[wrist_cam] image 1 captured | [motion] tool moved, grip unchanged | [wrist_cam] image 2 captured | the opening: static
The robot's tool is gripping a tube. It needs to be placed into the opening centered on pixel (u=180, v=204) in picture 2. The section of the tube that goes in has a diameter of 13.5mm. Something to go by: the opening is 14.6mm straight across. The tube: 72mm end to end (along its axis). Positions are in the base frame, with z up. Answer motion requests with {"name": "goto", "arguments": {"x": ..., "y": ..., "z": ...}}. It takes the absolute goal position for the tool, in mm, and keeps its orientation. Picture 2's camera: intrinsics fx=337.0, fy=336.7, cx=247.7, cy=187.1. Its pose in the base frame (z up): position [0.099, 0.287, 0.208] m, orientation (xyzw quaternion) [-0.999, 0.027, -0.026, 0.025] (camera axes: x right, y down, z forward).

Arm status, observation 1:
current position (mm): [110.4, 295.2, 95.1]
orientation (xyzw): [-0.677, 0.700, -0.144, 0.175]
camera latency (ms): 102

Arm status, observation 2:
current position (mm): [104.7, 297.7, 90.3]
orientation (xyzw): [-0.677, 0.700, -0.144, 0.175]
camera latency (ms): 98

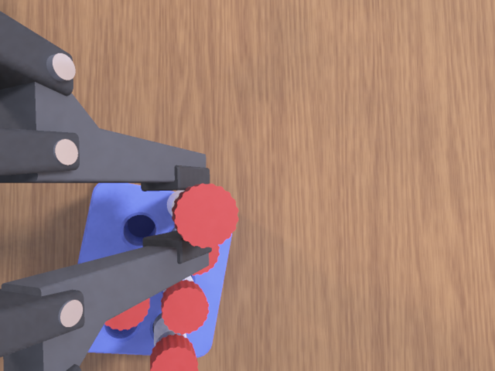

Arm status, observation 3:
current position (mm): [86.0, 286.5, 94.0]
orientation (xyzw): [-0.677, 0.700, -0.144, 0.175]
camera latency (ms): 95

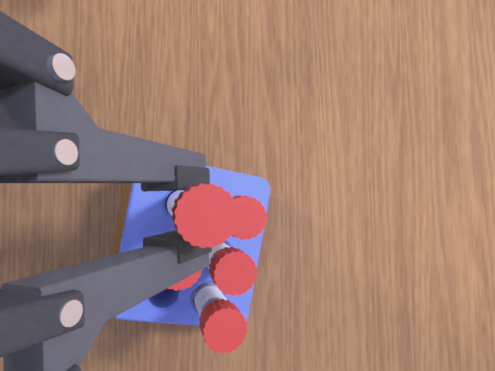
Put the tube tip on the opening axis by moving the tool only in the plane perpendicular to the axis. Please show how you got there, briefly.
Now at [86.0, 286.5, 94.0]
Move by [0.0, 0.1, 0.0]
x: 86.0 + 0.0 = 86.0
y: 286.5 + 0.1 = 286.6
z: 94.0 + 0.0 = 94.0
Answer: {"name": "goto", "arguments": {"x": 86.0, "y": 286.6, "z": 94.0}}
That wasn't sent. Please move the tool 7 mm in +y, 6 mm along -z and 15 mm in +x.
{"name": "goto", "arguments": {"x": 101.0, "y": 293.5, "z": 88.0}}
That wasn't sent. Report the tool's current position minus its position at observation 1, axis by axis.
[-24.4, -8.7, -1.1]
